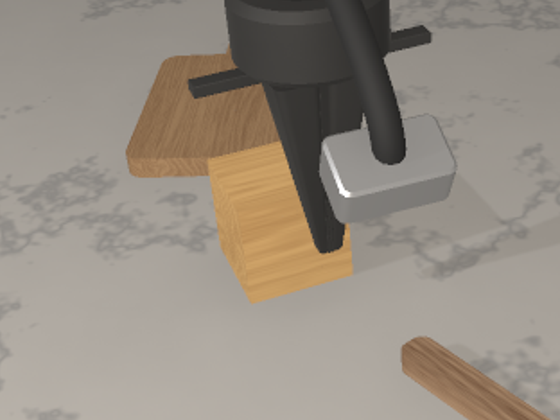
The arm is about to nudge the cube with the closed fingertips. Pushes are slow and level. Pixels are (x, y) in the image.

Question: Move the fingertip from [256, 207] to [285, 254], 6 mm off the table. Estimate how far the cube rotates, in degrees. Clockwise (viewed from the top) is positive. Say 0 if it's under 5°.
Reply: 0

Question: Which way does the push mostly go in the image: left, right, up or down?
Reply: down
